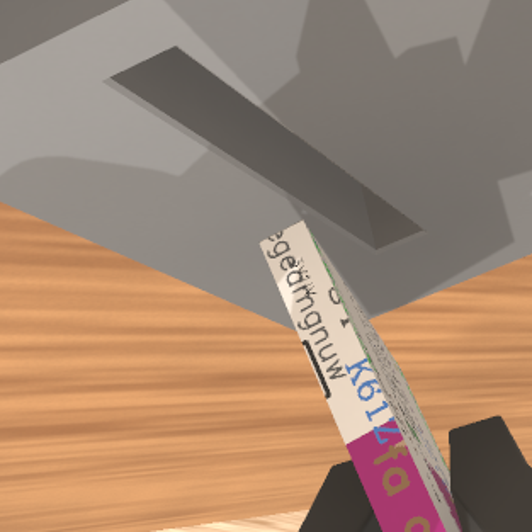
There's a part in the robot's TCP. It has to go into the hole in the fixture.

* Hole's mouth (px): (296, 171)
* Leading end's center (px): (341, 314)
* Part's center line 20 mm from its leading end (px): (401, 446)
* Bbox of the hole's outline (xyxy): [109, 49, 424, 253]
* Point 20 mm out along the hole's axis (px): (328, 328)
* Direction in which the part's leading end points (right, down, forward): [-0.44, -0.72, 0.53]
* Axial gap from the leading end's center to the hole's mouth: 8.4 mm
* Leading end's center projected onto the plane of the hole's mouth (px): (329, 259)
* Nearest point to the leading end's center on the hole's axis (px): (309, 234)
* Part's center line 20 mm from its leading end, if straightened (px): (371, 460)
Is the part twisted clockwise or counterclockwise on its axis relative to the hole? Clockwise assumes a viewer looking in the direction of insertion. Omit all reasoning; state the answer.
Clockwise
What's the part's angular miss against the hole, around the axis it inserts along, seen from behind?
14 degrees clockwise
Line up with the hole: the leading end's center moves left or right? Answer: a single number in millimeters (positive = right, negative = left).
-1.9
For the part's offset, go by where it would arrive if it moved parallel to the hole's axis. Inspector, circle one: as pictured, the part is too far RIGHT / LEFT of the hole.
Right
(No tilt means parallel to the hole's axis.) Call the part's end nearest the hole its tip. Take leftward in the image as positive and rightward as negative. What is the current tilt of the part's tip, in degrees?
12°
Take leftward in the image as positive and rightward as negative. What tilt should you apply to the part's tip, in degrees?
-12°
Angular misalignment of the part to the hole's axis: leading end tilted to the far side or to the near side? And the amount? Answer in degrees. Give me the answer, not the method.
3° to the far side
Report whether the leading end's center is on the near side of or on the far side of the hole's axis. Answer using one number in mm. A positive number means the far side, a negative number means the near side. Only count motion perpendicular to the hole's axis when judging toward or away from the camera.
27.8
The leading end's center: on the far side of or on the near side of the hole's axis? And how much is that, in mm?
27.8 mm to the far side
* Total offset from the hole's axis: 27.9 mm
